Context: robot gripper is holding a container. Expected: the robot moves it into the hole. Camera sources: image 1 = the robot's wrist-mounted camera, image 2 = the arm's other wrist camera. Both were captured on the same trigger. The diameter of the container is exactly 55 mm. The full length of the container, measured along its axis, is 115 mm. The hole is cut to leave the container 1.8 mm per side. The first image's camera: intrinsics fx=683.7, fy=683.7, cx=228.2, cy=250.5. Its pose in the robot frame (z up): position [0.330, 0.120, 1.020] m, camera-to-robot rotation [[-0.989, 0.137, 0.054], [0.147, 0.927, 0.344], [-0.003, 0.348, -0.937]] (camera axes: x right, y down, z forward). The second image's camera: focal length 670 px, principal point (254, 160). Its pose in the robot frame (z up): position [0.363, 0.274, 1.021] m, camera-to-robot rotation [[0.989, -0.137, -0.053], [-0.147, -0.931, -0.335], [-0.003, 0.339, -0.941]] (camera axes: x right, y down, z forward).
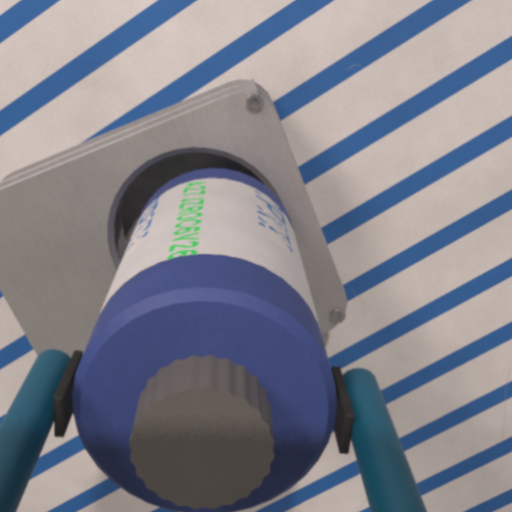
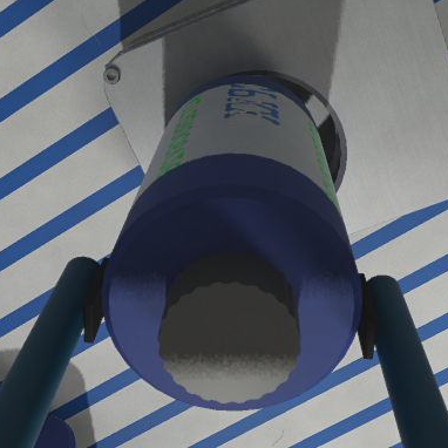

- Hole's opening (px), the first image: (197, 237)
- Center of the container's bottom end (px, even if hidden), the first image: (214, 244)
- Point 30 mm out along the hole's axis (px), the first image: (193, 269)
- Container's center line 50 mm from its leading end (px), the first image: (211, 305)
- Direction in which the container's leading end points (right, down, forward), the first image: [0.00, -0.35, 0.94]
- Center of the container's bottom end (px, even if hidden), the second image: (242, 150)
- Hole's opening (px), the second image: (258, 157)
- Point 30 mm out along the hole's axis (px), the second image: (258, 189)
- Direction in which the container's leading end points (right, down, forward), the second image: [0.00, -0.34, 0.94]
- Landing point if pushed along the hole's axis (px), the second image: (242, 150)
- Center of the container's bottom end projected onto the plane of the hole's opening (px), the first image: (214, 244)
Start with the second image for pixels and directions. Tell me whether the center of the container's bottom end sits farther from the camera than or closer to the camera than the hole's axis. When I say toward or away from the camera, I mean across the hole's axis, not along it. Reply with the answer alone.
Closer
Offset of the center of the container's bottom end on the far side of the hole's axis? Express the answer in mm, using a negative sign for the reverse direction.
-2.5
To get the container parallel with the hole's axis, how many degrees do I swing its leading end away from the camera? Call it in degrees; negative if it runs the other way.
0.0
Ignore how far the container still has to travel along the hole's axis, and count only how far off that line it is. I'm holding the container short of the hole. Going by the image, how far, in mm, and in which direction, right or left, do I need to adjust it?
5.9 mm, right
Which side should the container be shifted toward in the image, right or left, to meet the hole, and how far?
Right, 5.9 mm
